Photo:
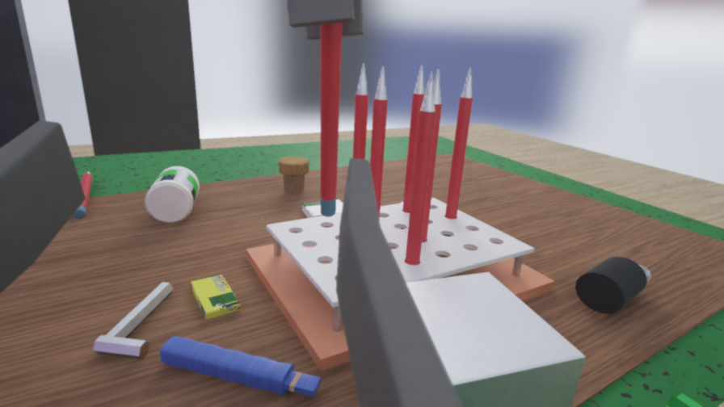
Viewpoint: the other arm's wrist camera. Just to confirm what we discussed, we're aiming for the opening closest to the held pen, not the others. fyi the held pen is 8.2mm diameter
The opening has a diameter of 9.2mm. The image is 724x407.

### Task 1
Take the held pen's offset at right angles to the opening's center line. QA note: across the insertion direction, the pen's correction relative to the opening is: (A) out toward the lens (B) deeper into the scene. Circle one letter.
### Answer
B

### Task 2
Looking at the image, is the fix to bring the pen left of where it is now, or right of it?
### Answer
The fix is to bring it left.

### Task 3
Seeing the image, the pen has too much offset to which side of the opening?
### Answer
The right

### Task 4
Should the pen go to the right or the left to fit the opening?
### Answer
It should go to the left.

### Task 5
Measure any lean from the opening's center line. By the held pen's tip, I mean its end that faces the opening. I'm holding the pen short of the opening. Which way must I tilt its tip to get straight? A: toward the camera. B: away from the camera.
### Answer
A

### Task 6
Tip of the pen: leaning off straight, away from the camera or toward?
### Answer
Away
